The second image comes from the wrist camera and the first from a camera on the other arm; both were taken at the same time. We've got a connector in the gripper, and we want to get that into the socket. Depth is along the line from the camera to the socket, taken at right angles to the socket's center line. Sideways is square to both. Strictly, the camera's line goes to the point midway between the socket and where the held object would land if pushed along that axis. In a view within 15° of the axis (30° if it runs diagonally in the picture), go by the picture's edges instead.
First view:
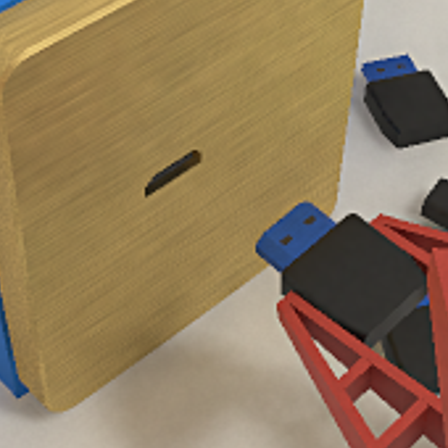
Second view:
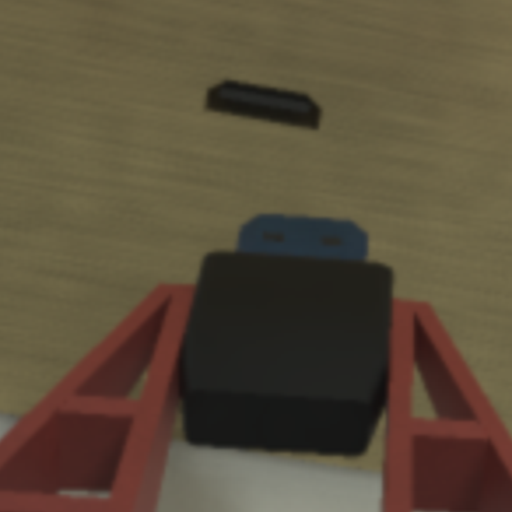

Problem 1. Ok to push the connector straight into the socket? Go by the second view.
No. Twist the connector 7° clockwise, as seen from its back end. Move the connector 7 mm to the left and 2 mm toward the viewer. Then push it straight in.
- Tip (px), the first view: (281, 223)
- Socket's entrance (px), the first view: (173, 171)
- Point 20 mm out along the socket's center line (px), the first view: (246, 231)
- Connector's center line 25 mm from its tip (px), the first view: (381, 303)
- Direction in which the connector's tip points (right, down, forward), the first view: [-0.71, -0.47, 0.52]
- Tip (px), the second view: (305, 231)
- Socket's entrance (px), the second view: (264, 103)
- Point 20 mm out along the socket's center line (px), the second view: (244, 196)
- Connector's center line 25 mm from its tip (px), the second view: (281, 394)
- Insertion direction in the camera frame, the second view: [-0.01, -0.41, 0.91]
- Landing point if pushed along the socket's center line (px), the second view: (320, 125)
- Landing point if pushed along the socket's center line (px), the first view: (201, 159)
